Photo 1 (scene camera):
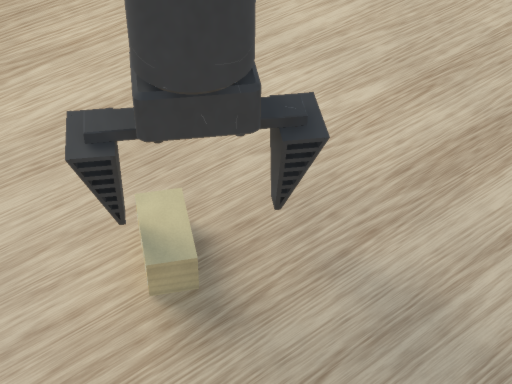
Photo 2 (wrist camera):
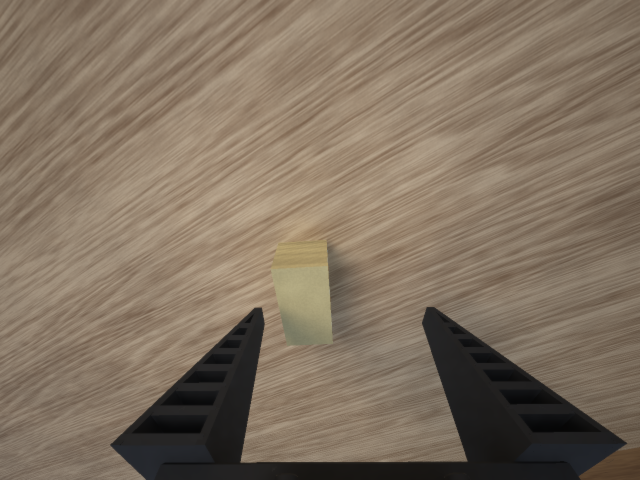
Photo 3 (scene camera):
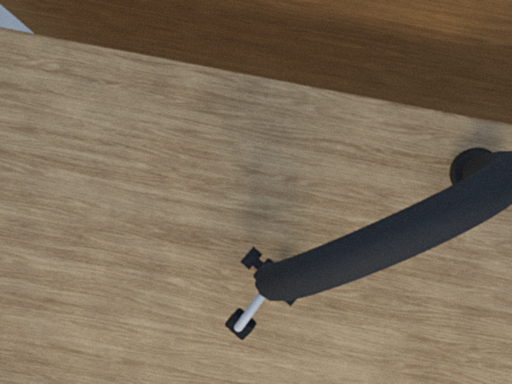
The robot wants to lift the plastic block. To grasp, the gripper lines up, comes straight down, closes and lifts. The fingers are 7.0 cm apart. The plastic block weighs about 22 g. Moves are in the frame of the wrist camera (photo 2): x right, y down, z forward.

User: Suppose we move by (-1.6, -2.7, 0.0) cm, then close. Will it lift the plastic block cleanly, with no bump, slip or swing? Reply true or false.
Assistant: true

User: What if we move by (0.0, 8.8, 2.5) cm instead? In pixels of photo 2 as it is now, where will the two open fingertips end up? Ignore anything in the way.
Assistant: (274, 464) and (404, 463)

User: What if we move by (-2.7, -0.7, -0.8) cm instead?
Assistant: (191, 305) and (365, 305)

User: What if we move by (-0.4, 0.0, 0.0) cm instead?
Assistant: (254, 315) and (414, 315)

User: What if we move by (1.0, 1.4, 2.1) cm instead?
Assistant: (291, 330) and (425, 330)
